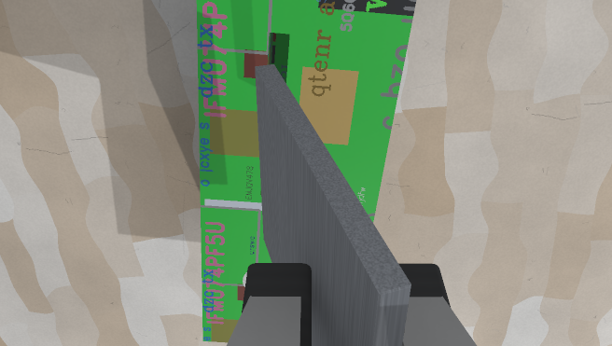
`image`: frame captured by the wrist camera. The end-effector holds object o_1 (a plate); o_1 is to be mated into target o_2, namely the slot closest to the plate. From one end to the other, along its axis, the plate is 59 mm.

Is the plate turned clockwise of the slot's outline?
No.
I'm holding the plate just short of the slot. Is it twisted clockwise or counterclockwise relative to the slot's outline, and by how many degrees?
Counterclockwise, 5 degrees.
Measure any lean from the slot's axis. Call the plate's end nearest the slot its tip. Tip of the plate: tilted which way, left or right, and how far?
18° to the left
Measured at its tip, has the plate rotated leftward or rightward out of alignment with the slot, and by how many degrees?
Leftward, 18°
